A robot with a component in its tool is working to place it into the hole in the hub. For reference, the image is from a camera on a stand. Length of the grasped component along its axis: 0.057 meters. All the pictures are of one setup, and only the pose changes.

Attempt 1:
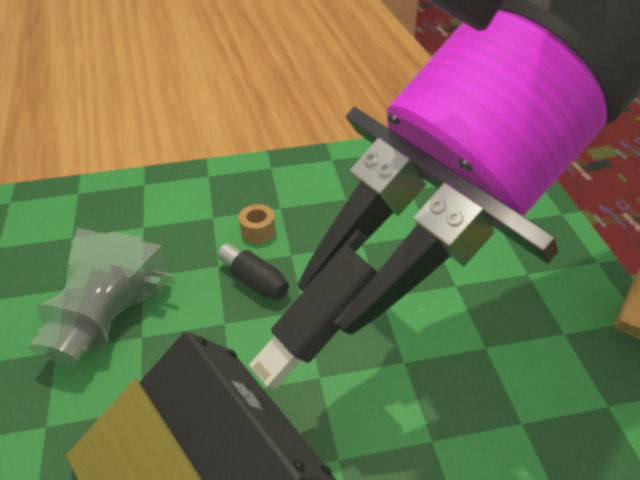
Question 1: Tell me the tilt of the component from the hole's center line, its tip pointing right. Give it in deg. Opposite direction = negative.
0.0
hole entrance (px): [246, 394]
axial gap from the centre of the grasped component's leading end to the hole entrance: 8.5 mm

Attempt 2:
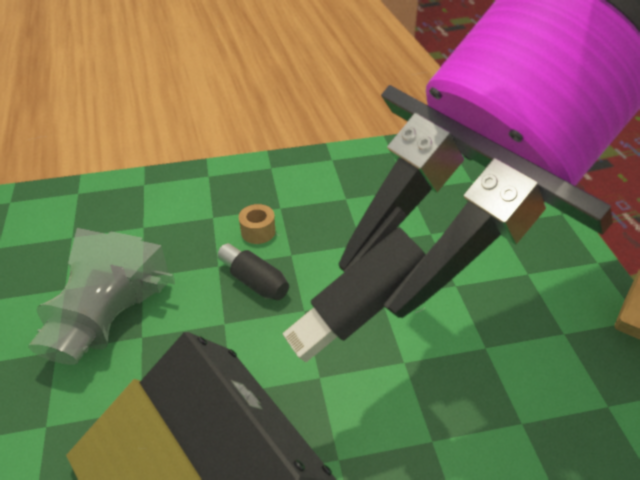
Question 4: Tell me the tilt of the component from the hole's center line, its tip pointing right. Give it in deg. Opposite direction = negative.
-8.6
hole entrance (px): [246, 394]
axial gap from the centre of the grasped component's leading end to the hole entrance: 25.0 mm

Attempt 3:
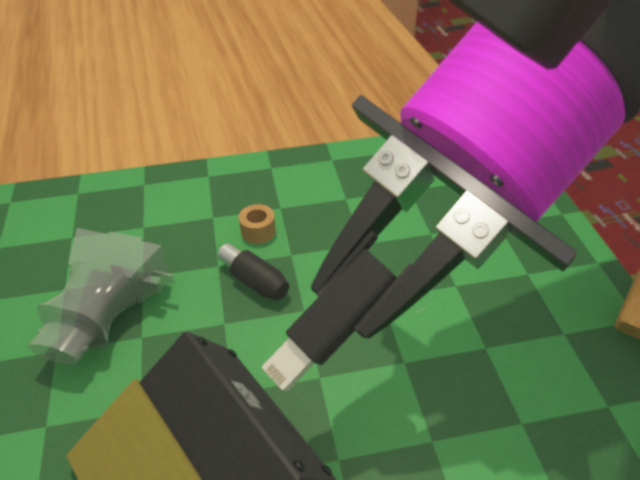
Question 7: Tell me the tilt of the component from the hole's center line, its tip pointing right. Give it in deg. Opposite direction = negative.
-2.0
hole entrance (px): [246, 394]
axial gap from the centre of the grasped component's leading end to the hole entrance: 11.5 mm
